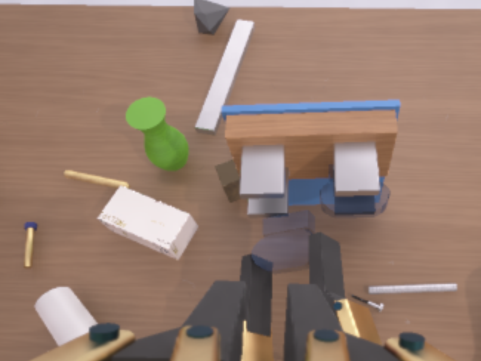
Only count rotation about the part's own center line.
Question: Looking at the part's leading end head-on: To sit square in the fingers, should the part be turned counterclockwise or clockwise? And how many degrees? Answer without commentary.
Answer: Clockwise, 11°
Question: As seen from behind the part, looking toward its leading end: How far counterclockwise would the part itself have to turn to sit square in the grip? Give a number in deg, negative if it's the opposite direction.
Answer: 11
